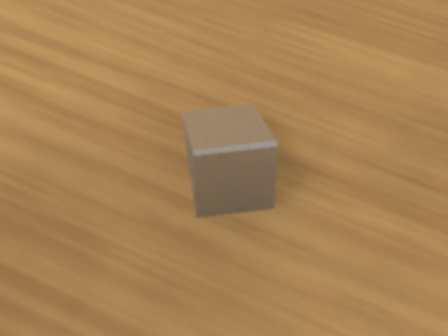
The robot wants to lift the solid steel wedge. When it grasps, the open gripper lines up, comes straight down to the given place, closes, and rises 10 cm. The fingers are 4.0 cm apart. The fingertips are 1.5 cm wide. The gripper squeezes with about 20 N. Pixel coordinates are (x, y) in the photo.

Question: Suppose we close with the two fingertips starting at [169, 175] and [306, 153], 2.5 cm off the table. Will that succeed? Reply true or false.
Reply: true
